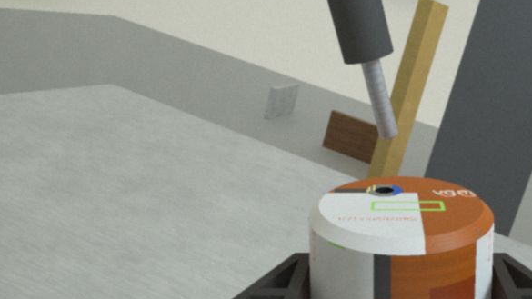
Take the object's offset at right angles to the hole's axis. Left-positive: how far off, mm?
-1 mm
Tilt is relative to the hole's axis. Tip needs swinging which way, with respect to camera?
Toward the camera.
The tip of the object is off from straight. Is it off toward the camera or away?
away
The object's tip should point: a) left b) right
a
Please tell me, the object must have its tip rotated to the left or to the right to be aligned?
To the left.
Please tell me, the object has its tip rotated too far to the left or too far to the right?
Too far to the right.
